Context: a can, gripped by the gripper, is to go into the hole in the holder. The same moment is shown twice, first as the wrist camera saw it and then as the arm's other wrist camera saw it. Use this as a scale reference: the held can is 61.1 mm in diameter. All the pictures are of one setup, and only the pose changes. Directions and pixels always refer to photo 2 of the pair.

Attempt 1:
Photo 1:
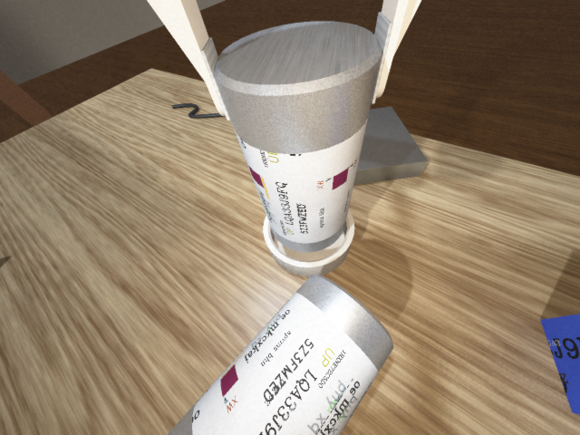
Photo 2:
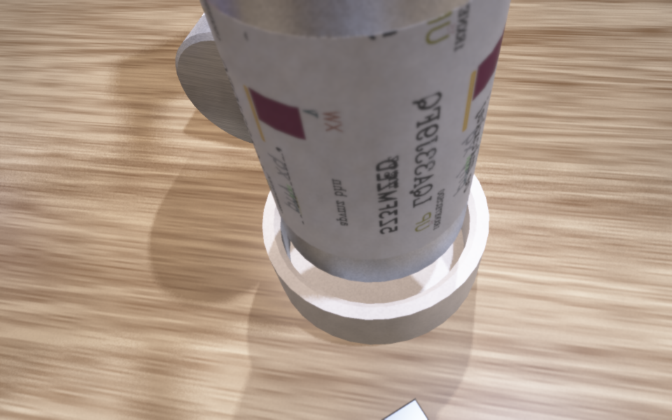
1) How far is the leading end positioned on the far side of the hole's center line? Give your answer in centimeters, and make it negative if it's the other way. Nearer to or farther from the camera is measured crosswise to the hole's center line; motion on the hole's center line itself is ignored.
0.00
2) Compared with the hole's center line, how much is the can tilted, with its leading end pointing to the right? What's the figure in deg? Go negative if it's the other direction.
0.0
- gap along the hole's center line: 0.67 cm

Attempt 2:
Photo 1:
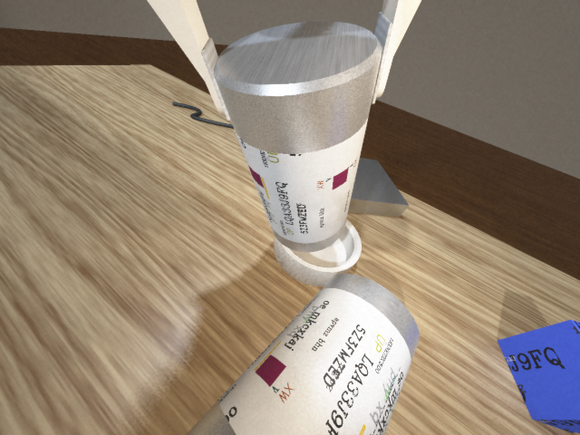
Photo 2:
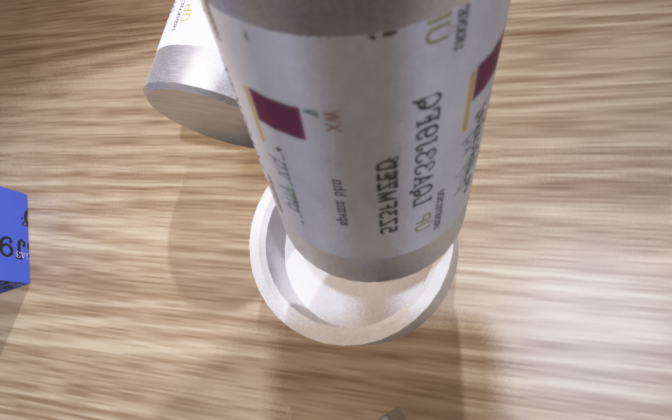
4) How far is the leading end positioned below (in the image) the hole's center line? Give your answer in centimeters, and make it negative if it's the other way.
-0.79
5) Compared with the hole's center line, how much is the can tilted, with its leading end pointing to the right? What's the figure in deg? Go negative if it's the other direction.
-10.3
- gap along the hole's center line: 1.54 cm
